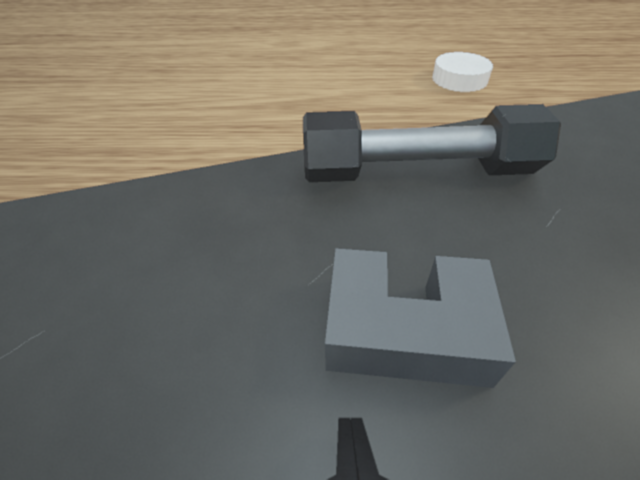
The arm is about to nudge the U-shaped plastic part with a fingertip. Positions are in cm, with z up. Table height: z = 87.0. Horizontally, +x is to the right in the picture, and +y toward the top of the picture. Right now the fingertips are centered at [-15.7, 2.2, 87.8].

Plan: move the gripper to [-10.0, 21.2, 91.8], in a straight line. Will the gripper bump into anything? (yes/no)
yes

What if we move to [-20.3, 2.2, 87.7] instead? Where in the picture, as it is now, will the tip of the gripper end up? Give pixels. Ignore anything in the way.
[242, 432]

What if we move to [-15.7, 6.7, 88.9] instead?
[344, 325]
